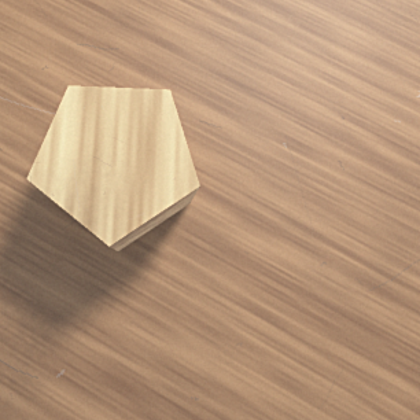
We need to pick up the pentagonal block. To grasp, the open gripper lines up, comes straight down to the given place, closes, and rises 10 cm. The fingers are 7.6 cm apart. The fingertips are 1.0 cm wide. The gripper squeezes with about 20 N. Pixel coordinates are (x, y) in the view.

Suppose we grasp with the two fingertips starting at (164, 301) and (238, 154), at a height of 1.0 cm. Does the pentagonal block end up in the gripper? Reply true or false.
false
